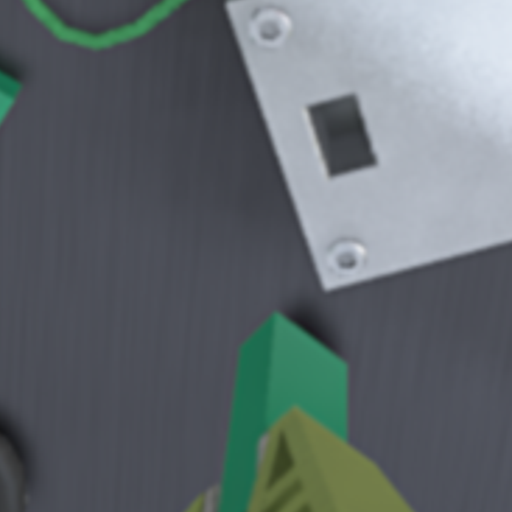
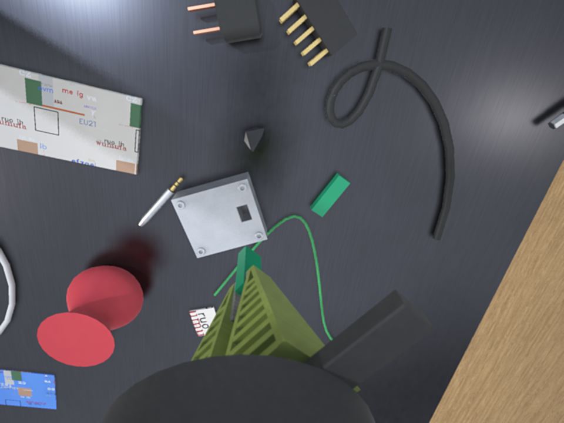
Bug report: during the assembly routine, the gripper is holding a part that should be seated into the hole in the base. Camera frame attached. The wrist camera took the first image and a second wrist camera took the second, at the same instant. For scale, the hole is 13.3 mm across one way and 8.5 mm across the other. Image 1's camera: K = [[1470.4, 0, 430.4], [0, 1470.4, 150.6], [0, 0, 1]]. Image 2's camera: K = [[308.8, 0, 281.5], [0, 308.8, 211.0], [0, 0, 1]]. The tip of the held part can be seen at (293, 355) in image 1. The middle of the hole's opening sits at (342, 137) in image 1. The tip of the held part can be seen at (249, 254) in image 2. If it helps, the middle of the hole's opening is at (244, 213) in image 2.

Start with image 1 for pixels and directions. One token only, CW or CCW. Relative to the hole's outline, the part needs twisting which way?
CW
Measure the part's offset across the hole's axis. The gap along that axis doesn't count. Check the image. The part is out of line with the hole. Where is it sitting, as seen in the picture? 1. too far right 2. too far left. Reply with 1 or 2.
2
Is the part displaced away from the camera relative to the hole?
Yes
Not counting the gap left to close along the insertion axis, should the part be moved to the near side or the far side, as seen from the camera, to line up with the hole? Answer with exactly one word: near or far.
near
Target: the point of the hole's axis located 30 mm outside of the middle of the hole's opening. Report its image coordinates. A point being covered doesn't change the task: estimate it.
(343, 219)
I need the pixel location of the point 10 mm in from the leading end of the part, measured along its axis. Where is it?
(290, 402)
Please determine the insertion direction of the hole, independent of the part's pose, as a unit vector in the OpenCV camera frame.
[-0.06, -0.40, 0.91]
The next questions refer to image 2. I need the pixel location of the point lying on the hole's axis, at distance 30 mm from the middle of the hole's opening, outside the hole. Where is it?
(242, 231)
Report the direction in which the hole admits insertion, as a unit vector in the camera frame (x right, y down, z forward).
[-0.06, -0.40, 0.91]
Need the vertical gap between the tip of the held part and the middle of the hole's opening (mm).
64.0
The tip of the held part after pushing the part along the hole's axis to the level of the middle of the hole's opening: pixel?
(252, 211)
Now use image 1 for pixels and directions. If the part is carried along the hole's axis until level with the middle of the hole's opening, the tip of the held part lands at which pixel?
(302, 148)
